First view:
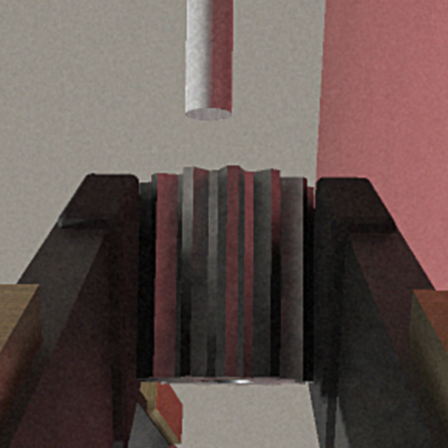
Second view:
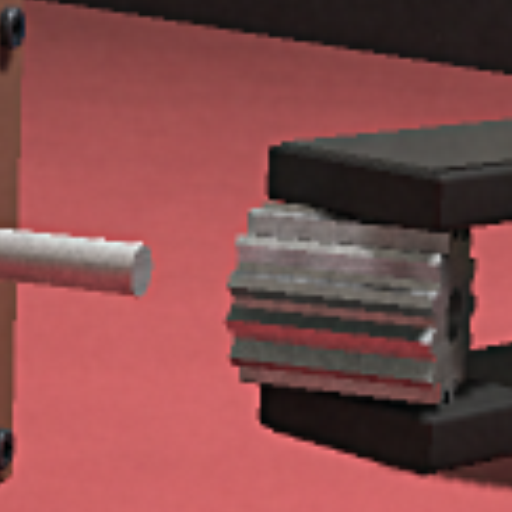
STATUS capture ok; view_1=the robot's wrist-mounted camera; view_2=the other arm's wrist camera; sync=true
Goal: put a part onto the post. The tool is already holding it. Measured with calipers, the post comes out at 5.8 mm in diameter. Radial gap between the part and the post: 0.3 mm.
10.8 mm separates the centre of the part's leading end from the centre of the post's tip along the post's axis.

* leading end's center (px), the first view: (227, 188)
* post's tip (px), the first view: (208, 114)
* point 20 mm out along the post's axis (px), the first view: (206, 273)
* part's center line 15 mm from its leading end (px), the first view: (225, 316)
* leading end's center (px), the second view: (255, 292)
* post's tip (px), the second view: (141, 270)
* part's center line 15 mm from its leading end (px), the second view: (386, 306)
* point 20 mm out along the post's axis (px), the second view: (313, 290)
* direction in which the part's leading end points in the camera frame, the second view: [-0.92, -0.07, 0.39]
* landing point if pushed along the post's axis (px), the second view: (166, 281)
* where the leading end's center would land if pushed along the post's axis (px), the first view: (228, 98)
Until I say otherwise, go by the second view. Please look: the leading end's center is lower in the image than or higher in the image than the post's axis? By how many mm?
0.9 mm lower
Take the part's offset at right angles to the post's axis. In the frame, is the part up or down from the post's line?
It's down from the line in the frame.
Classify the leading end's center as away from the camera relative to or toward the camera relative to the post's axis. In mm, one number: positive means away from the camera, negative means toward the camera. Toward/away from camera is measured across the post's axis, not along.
7.5
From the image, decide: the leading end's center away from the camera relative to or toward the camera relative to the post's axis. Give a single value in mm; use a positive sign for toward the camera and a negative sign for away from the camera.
-7.5
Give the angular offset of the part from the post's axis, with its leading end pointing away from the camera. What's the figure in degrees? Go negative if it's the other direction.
-2.6
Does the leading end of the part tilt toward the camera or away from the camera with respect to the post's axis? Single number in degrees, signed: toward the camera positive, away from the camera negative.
2.6
